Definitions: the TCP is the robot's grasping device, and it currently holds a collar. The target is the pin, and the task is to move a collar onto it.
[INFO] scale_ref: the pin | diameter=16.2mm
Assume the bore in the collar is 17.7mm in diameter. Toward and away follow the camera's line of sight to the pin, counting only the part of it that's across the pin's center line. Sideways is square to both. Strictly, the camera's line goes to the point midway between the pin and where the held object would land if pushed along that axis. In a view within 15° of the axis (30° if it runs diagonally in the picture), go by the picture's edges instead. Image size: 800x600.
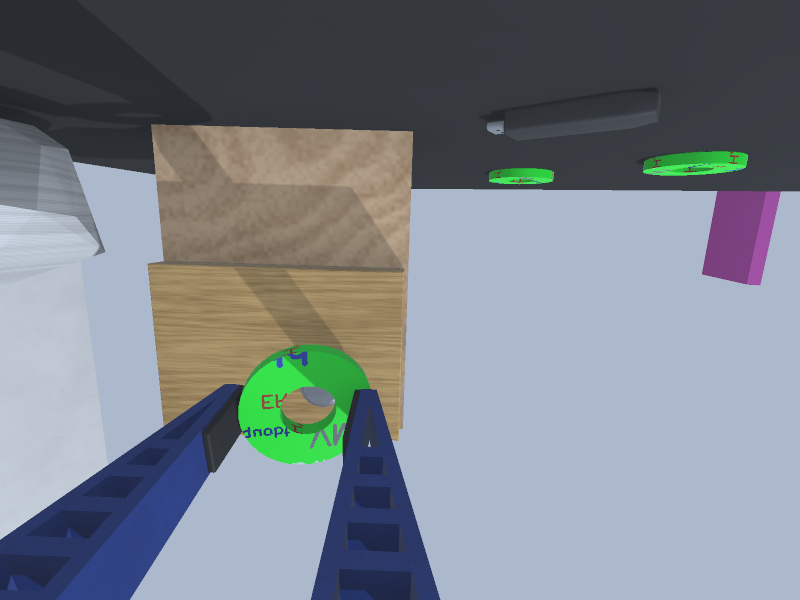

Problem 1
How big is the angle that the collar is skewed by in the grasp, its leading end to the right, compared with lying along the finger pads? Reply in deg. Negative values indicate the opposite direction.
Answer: -15
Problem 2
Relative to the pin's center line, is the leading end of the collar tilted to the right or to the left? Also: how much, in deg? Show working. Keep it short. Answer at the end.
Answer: Leading end at (308, 401)
10 mm back along its center line: (308, 419)
If it were straight, that would be at (299, 416)
The difference has a component of 9.1 px to the right
At about 3.27 px/mm, that's 9.1 / 3.27 = 2.8 mm
Its back end leans asin(2.8 / 10) = 16° that way, so its leading end points to the left
So: 16° left
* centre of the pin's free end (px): (320, 388)
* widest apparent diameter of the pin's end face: 34 px
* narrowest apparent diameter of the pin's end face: 31 px
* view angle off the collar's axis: 33°
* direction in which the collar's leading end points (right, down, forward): [-0.23, -0.31, 0.92]
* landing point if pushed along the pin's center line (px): (315, 388)
